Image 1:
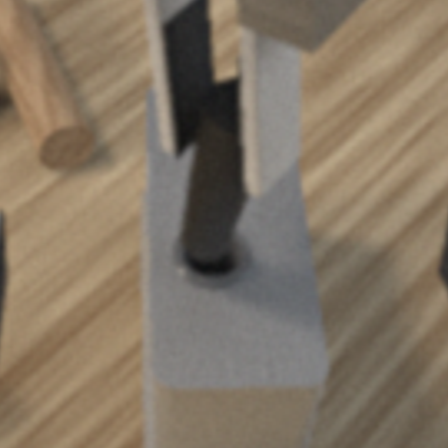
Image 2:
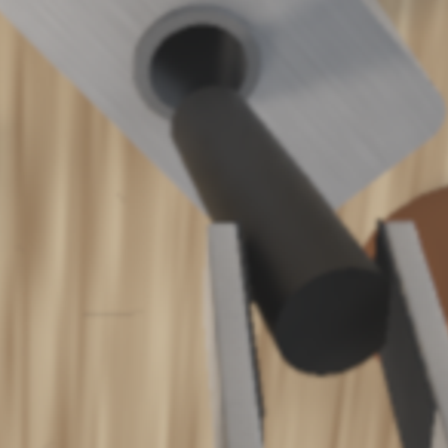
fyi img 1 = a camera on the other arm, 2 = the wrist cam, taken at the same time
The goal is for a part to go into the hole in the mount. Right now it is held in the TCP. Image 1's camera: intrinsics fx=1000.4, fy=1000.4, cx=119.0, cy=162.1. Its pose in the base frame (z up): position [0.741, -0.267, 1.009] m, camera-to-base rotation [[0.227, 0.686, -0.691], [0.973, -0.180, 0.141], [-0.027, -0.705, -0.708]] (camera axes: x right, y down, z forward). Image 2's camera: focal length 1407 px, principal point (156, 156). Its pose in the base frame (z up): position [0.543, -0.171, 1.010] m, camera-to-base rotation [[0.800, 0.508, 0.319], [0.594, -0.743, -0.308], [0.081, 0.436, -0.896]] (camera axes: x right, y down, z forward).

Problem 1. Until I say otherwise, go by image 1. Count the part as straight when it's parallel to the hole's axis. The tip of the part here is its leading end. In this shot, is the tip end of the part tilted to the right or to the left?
It's tilted to the left.

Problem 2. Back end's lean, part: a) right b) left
a

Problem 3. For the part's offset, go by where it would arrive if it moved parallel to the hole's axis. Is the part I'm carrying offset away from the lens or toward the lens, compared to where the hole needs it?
It's offset toward the lens.

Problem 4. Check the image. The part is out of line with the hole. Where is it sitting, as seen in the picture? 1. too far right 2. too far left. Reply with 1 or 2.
2

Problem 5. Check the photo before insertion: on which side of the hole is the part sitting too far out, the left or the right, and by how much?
The left, 1.8 mm

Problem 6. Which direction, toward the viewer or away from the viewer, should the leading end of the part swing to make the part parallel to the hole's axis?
Toward

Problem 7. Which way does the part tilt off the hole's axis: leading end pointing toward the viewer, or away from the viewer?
Away
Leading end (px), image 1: (204, 238)
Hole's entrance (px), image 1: (211, 252)
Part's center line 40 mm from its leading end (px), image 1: (235, 125)
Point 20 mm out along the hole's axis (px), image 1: (216, 197)
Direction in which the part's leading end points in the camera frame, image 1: [-0.07, 0.58, 0.81]
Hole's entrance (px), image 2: (198, 69)
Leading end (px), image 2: (210, 124)
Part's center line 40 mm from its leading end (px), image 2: (317, 291)
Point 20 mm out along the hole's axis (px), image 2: (223, 139)
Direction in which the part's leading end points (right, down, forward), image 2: [-0.26, -0.47, 0.84]
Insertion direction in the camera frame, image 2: [-0.13, -0.49, 0.86]
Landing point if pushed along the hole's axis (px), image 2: (199, 92)
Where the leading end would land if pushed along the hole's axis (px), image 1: (203, 263)
